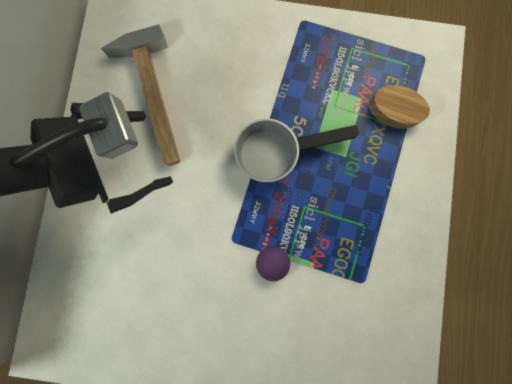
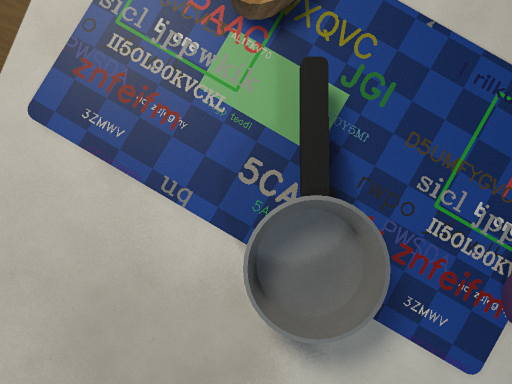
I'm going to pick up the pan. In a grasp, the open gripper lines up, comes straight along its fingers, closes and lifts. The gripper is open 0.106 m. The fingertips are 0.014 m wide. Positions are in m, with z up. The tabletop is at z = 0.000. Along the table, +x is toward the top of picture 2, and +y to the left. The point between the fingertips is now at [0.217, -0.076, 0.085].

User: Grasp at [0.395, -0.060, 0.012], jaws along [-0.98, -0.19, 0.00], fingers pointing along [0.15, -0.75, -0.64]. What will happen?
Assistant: A finger catches its edge, and pushes it aside.
